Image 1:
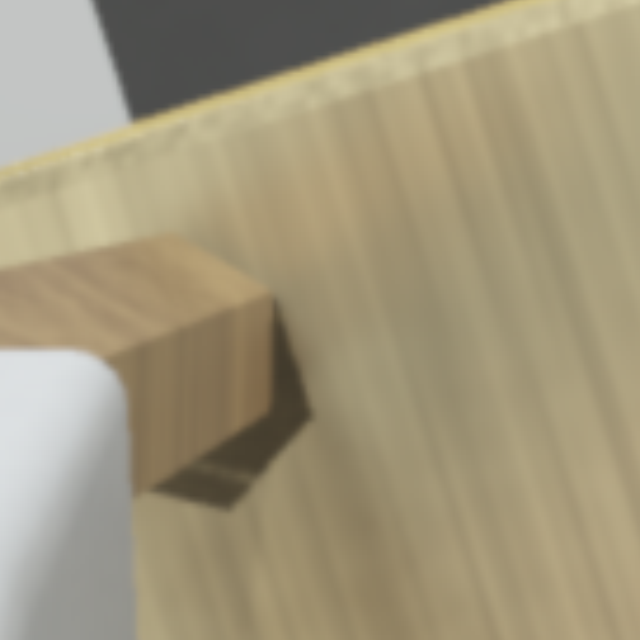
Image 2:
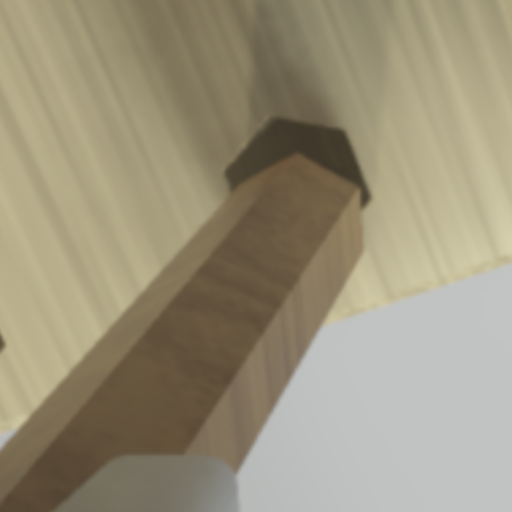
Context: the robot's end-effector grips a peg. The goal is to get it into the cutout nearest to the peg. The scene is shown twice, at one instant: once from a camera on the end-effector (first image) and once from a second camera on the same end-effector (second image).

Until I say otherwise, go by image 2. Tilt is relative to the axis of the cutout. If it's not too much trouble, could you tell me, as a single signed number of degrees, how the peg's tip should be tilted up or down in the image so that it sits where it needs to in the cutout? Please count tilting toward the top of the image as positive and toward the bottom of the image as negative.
-6.9°
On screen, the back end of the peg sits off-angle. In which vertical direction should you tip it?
Up
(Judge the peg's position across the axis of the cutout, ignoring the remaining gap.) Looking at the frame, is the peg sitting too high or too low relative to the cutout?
Too low
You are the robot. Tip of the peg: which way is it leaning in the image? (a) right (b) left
a
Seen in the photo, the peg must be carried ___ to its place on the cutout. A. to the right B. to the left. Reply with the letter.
B
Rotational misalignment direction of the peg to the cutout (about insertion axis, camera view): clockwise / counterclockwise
clockwise
